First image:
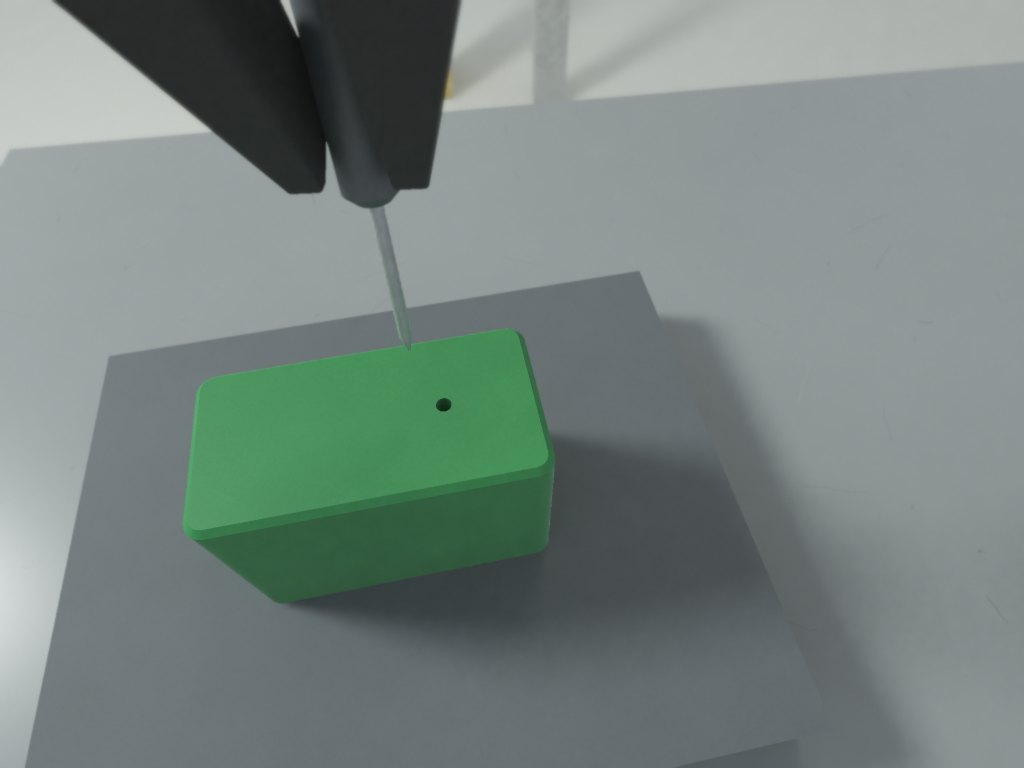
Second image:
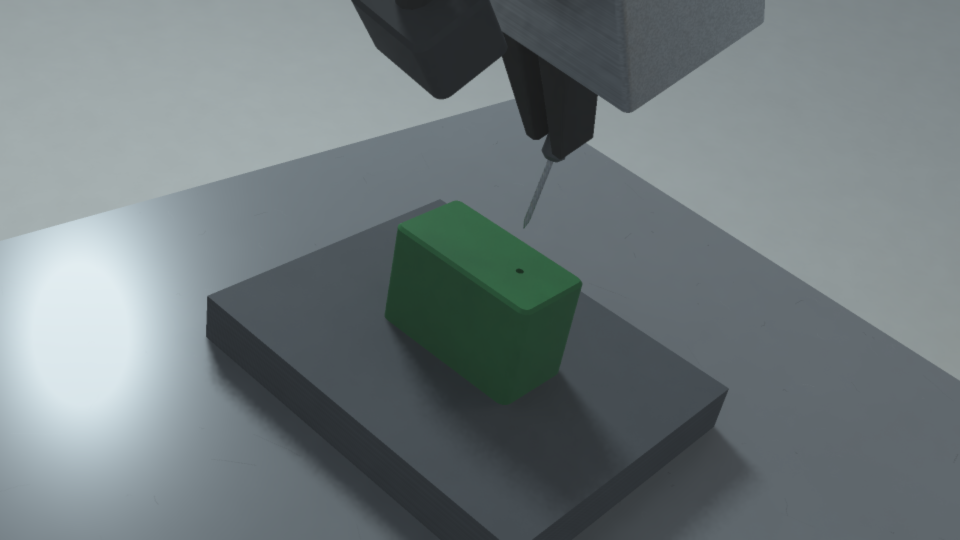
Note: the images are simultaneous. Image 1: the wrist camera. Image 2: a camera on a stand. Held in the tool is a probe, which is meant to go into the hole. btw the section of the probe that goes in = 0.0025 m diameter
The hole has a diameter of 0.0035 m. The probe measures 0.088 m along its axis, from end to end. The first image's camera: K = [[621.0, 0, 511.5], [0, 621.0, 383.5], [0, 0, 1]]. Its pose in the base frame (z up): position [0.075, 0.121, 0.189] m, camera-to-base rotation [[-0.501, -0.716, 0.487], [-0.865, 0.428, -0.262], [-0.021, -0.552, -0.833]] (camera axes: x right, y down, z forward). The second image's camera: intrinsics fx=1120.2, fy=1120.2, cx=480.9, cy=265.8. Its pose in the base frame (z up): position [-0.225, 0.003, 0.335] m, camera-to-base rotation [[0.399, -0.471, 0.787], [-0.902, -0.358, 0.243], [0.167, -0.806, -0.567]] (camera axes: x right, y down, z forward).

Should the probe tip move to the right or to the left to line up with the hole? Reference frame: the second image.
Right
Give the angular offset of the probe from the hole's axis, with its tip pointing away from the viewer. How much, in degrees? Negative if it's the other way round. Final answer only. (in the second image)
-13
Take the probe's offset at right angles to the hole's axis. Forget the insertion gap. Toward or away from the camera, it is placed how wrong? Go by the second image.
Too far away from the camera
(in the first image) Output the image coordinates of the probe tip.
[409, 351]
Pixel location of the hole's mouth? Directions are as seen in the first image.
[443, 404]
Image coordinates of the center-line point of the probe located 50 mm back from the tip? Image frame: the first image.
[346, 77]
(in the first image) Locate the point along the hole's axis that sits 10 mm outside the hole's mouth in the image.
[438, 379]
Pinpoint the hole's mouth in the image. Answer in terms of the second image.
[519, 271]
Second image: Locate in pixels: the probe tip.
[523, 228]
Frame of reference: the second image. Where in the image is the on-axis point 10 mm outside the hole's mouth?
[524, 251]
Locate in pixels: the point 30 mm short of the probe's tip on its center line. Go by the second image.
[550, 162]
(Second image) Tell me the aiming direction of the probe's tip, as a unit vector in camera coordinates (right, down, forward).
[-0.34, 0.87, 0.37]
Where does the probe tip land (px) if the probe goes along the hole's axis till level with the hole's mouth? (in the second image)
[515, 264]
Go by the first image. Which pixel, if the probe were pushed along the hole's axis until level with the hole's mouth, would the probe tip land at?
[422, 399]
